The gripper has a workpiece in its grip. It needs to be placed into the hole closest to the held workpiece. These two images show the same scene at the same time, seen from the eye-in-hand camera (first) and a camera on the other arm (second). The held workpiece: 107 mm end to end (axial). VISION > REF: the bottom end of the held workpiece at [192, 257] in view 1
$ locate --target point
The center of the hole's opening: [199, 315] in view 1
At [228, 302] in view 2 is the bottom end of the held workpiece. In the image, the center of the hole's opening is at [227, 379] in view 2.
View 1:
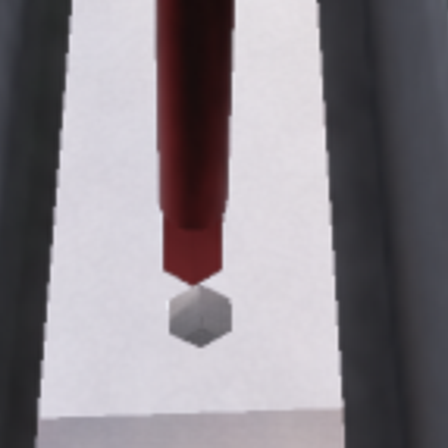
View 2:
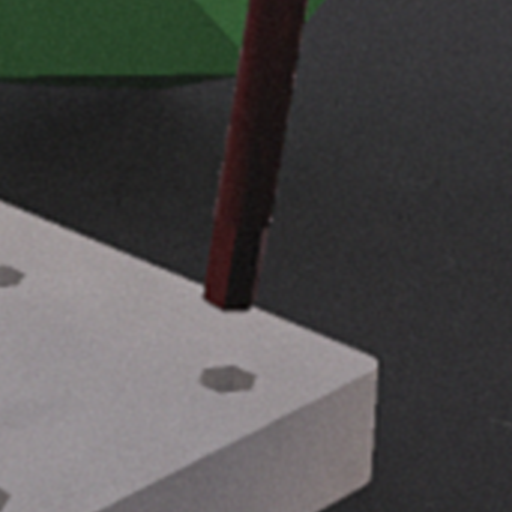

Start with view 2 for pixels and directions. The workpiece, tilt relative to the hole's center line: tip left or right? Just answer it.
left

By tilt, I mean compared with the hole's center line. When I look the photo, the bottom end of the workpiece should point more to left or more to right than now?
right

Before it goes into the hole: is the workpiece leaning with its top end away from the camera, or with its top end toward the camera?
toward
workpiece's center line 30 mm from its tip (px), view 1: [194, 63]
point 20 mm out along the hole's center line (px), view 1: [191, 182]
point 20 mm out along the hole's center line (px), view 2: [235, 207]
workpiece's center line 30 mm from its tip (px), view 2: [271, 43]
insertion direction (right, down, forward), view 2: [-0.06, 0.97, 0.25]
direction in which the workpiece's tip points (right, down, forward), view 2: [-0.16, 0.95, 0.28]
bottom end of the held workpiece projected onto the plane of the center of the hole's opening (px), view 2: [225, 380]
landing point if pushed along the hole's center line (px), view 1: [196, 316]
